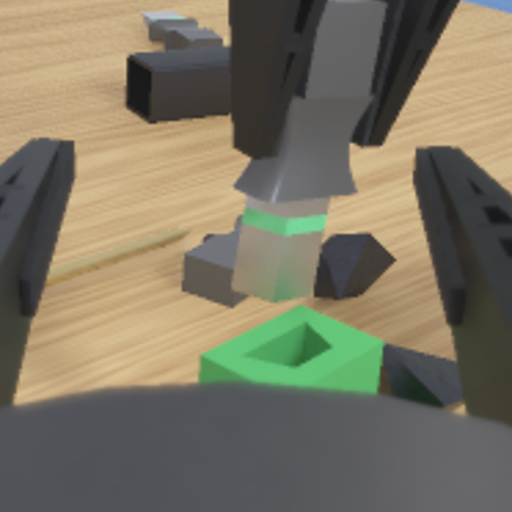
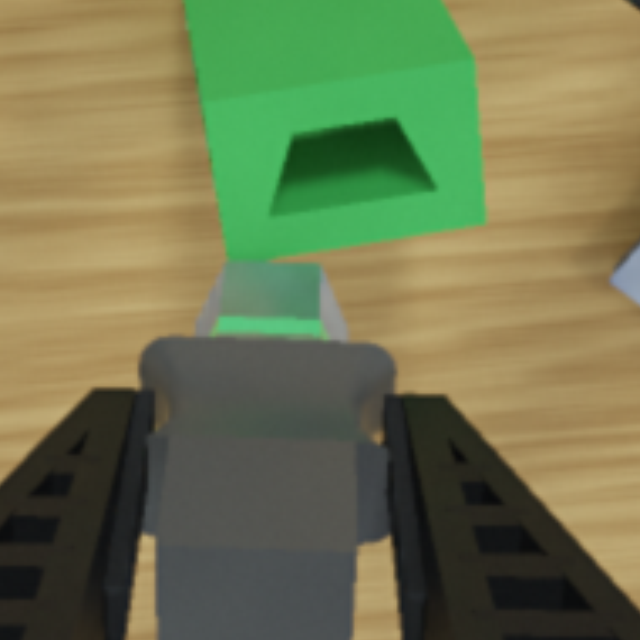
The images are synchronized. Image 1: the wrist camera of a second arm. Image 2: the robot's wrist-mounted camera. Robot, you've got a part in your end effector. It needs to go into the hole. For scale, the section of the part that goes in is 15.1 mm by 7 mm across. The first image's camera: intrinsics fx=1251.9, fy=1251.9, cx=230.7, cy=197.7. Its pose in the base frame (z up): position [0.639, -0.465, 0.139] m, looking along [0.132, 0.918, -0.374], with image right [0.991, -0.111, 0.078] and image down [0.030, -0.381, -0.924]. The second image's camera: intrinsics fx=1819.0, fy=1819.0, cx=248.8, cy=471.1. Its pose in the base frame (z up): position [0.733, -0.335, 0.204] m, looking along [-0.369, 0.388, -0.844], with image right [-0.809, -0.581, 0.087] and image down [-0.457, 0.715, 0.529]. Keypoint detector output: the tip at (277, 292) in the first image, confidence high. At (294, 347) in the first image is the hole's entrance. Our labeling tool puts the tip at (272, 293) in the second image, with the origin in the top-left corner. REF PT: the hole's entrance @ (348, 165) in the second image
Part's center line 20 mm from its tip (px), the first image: (298, 177)
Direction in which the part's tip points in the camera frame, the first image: [-0.16, 0.95, 0.28]
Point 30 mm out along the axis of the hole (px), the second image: (397, 308)
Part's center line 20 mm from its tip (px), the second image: (266, 398)
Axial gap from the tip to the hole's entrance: 3 mm
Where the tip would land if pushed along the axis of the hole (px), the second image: (269, 280)
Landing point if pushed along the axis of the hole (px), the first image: (276, 306)

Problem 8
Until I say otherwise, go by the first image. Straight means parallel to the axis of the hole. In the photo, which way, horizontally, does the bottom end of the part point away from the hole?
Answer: Left

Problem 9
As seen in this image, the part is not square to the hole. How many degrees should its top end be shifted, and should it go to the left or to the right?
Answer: 4 degrees, to the left

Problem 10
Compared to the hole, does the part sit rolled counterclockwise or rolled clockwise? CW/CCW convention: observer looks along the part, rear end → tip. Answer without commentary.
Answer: Clockwise

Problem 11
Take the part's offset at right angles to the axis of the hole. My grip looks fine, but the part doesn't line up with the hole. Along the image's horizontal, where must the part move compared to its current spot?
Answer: To the right of it.

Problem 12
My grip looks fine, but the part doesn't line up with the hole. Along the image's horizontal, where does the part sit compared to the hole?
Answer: To the left of it.

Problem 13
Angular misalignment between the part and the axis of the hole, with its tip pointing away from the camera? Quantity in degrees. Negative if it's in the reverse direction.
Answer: -6

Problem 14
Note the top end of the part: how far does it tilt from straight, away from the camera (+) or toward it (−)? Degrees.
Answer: 6°

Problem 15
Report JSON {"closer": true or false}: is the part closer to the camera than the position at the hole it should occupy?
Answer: {"closer": false}
